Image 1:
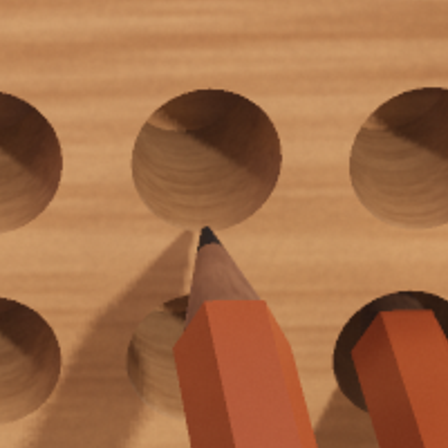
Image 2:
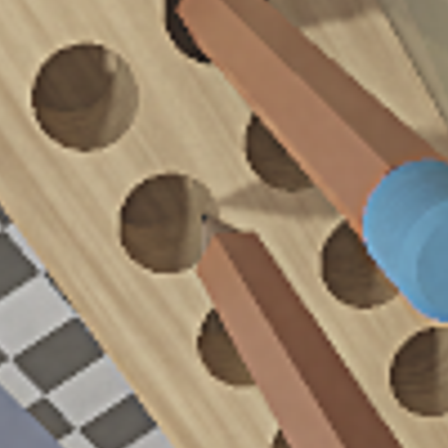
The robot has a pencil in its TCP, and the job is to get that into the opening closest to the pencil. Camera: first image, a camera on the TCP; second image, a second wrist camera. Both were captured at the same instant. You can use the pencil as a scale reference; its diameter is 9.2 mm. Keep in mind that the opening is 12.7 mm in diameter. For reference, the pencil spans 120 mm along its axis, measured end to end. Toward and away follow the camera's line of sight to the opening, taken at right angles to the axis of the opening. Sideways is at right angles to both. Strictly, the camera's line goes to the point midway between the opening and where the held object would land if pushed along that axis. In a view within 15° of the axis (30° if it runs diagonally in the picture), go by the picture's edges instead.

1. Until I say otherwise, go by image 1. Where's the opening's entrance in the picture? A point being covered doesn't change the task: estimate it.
[206, 162]
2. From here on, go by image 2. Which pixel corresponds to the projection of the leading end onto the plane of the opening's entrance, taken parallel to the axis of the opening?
[199, 207]
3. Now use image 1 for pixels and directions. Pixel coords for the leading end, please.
[206, 231]
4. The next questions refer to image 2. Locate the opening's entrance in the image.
[169, 224]
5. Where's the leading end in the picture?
[205, 216]
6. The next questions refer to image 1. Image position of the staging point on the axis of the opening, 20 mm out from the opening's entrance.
[232, 270]
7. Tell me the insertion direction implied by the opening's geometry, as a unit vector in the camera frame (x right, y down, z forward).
[-0.07, -0.63, 0.77]
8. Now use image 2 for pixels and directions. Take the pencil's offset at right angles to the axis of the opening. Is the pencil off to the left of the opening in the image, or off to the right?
It's off to the right.
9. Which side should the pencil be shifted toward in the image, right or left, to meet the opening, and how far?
Left, 4.2 mm
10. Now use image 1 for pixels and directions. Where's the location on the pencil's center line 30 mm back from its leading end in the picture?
[246, 411]
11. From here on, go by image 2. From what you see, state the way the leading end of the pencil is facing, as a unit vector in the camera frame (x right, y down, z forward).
[-0.20, -0.44, 0.87]
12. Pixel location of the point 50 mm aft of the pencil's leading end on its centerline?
[292, 360]
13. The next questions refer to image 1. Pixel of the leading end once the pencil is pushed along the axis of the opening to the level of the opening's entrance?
[201, 208]
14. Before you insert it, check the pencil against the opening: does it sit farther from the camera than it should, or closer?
Farther
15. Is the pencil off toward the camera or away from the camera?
away from the camera
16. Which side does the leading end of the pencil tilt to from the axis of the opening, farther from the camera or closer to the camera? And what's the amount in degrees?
0°
